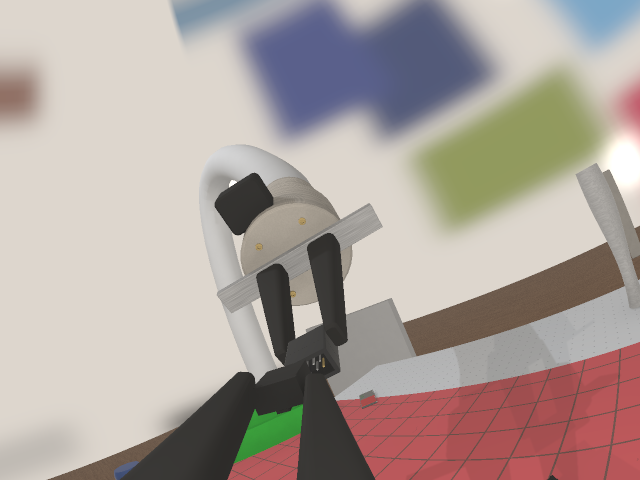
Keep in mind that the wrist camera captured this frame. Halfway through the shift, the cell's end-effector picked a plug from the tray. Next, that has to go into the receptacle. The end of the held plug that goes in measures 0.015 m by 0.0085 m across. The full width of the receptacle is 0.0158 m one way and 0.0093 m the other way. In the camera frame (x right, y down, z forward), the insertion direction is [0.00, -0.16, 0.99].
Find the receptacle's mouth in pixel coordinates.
(312, 370)
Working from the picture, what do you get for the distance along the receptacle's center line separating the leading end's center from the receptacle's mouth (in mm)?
15.8
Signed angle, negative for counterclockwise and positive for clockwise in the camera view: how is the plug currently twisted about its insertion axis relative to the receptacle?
8°
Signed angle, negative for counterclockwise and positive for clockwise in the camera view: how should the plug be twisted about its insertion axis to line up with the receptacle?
-8°
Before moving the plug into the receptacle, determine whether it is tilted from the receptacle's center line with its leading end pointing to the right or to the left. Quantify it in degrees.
9° right
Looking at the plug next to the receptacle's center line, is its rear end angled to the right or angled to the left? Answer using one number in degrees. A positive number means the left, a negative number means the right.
+9
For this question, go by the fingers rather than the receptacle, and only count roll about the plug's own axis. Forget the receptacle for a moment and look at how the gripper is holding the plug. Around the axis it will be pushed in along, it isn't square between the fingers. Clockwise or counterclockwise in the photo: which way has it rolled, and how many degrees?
counterclockwise, 21 degrees
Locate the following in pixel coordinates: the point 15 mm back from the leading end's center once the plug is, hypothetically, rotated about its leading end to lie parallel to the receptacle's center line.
(287, 400)
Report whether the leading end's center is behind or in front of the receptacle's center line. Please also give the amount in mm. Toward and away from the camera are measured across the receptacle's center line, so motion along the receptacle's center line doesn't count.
6.4 mm in front
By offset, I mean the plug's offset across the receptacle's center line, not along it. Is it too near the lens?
Yes
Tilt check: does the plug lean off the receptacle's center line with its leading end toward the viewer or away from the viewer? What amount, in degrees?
12° away
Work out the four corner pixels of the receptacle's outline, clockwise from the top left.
(289, 370), (323, 353), (335, 370), (301, 386)
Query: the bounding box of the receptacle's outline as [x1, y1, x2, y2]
[289, 353, 335, 386]
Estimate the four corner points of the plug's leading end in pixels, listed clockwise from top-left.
(267, 371), (305, 359), (314, 380), (276, 392)
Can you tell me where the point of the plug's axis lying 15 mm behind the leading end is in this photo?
(280, 391)
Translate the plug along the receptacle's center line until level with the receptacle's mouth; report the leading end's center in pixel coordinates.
(293, 355)
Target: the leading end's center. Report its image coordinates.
(290, 376)
